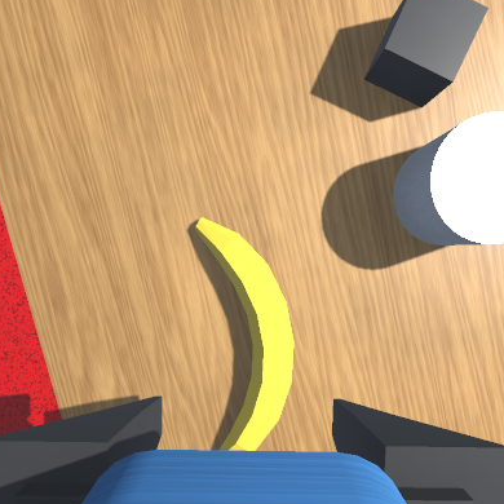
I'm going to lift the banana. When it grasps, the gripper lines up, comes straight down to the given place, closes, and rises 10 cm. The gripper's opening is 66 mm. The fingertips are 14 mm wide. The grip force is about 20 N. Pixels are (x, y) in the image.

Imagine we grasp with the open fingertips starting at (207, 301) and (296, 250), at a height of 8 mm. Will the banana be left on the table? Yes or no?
No
